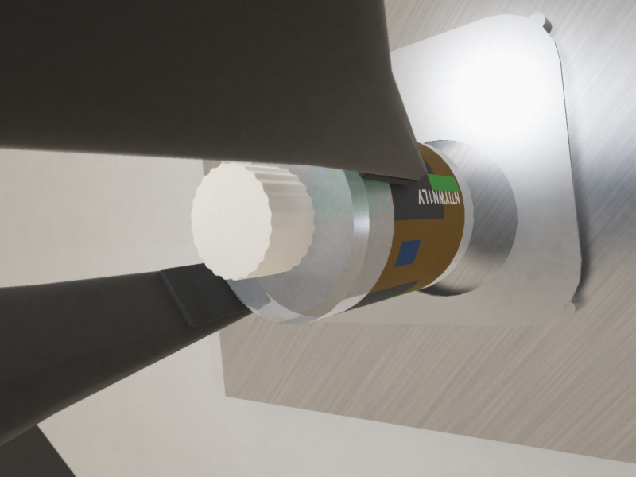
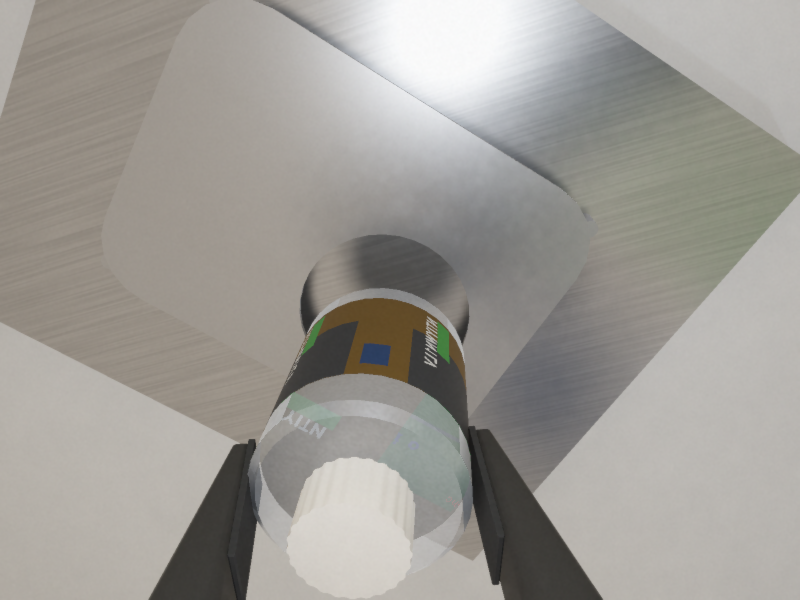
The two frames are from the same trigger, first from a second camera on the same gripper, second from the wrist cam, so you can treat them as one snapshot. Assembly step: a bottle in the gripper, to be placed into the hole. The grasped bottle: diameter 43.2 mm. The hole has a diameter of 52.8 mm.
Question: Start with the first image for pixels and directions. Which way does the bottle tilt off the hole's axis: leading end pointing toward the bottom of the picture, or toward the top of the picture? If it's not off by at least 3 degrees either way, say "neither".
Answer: neither
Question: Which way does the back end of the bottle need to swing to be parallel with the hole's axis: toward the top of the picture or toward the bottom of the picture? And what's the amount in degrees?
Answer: down, 0.2 degrees
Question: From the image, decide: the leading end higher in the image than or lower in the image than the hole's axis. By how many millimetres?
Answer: higher, 1.4 mm
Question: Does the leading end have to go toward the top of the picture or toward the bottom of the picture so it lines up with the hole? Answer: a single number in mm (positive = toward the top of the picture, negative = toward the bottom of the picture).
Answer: -1.4
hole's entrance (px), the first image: [436, 218]
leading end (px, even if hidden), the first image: [403, 216]
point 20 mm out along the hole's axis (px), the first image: [409, 220]
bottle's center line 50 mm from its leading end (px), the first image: [292, 219]
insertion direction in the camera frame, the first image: [0.61, -0.05, 0.79]
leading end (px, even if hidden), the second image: [383, 359]
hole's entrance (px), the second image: [383, 316]
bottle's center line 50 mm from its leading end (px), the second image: [361, 482]
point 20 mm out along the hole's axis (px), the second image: [377, 346]
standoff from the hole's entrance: 27.4 mm
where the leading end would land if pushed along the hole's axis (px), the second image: [391, 316]
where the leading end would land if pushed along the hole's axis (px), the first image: [442, 214]
